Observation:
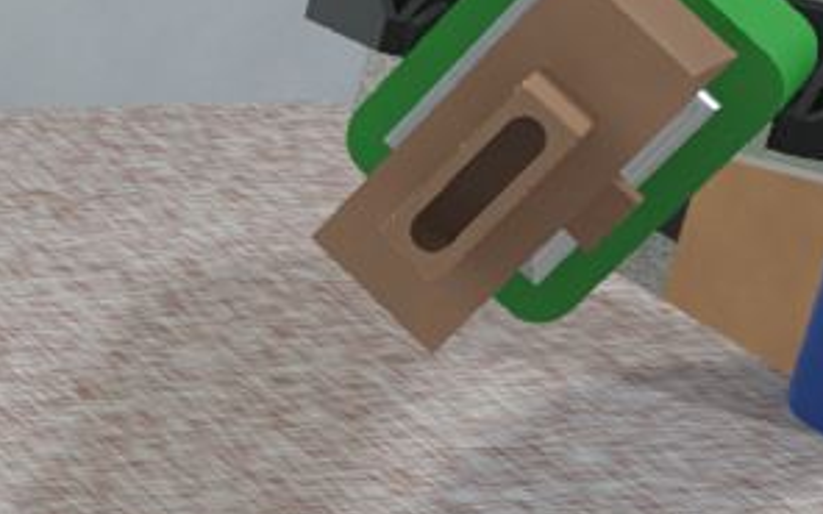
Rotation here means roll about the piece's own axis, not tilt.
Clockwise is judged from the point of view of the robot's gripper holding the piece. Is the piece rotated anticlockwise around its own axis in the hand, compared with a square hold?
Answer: yes
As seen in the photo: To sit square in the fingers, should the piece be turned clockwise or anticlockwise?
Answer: anticlockwise
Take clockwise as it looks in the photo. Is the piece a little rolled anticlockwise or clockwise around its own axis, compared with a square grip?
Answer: clockwise
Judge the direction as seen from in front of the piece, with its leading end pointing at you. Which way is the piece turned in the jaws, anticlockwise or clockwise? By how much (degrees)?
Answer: 29° clockwise
